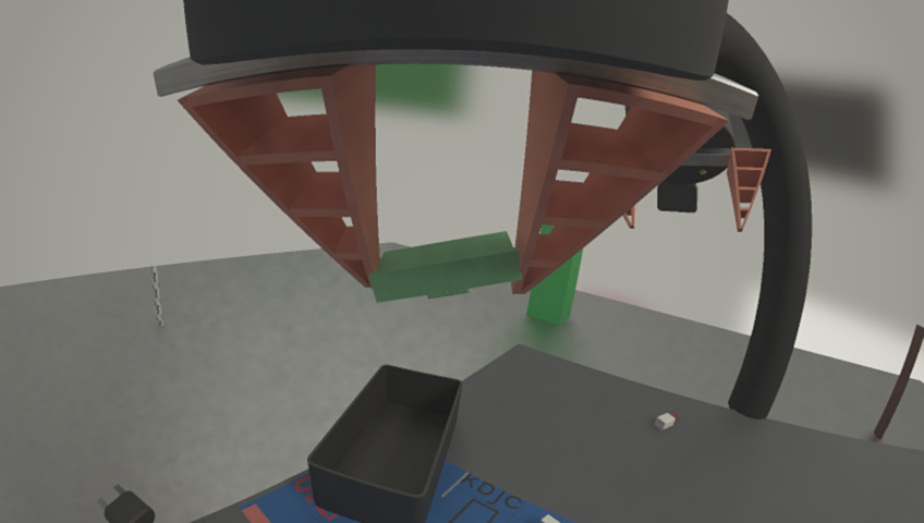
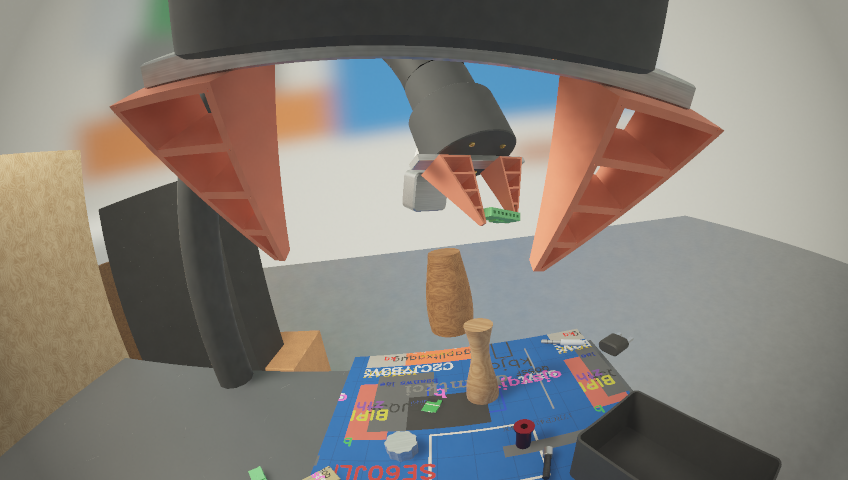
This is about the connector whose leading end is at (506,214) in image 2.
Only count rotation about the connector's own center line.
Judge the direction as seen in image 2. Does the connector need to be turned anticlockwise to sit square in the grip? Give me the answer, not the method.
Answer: Yes
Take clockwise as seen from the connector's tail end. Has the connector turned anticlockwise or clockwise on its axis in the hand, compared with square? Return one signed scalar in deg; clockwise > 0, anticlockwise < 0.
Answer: -13
